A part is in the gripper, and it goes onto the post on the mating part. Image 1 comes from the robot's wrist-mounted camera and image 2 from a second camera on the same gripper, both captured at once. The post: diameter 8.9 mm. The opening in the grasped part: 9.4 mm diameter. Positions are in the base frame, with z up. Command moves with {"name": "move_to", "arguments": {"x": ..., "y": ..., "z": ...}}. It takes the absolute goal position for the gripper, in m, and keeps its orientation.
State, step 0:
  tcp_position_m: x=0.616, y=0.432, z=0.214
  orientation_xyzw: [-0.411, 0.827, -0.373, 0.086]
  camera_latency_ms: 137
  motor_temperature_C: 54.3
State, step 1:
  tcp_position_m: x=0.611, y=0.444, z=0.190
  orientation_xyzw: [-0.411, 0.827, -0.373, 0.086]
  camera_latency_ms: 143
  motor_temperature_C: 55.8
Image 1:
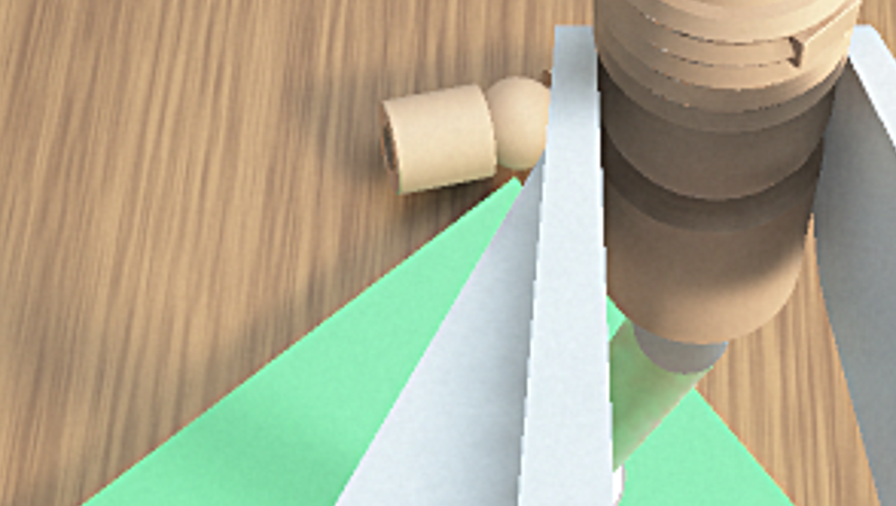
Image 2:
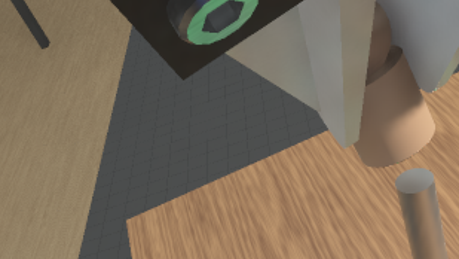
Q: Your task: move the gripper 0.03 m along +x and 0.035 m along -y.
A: {"name": "move_to", "arguments": {"x": 0.641, "y": 0.409, "z": 0.190}}
